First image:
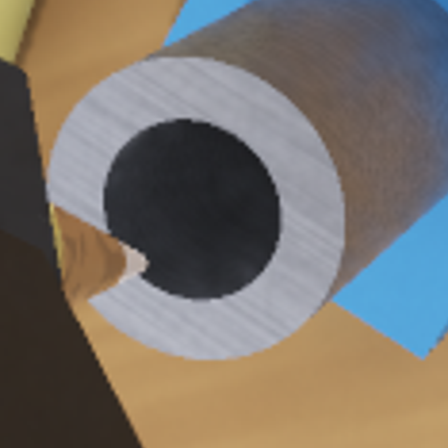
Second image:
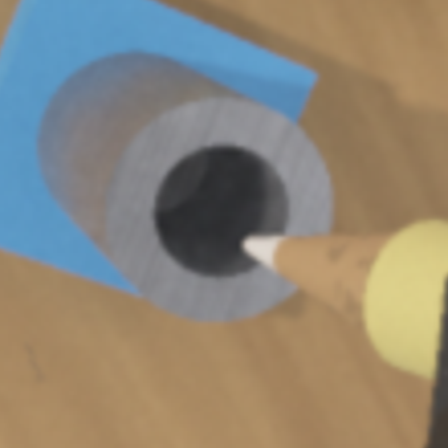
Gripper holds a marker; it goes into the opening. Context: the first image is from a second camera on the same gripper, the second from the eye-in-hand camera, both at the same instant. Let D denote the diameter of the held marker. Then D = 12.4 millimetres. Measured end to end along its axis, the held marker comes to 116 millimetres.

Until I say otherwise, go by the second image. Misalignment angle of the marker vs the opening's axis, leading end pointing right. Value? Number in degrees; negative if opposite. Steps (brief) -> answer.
Leading end at [250, 245]
20 mm back along its center line: [382, 283]
If it were straight, that would be at [320, 299]
The difference has a component of 66.7 px right
At about 11.84 px/mm, that's 66.7 / 11.84 = 5.6 mm
Its tail end leans asin(5.6 / 20) = 16° that way, so its leading end points left
So: -16
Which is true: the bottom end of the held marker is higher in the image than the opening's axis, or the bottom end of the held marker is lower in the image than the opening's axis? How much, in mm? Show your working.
Leading end at [250, 245], opening at [222, 211]
Gap along the axis ≈ 11.3 mm
Pushed straight in, it lands at [217, 219]
Its miss has a component of 6.8 px down in the image
Scale that way ≈ 10.1 px/mm
Offset = 6.8 / 10.1 = 0.7 mm
So: 0.7 mm lower
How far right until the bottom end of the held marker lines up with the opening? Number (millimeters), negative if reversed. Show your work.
Leading end at [250, 245], opening at [222, 211]
Gap along the axis ≈ 11.3 mm
Pushed straight in, it lands at [217, 219]
Its miss has a component of 6.1 px left
Scale that way ≈ 10.36 px/mm
Offset = 6.1 / 10.36 = 0.6 mm
So: 0.6
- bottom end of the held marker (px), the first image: [138, 263]
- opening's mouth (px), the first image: [190, 210]
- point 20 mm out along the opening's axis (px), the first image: [75, 290]
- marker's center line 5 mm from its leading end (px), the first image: [108, 262]
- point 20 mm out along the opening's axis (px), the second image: [284, 258]
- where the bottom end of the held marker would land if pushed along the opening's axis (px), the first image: [199, 219]
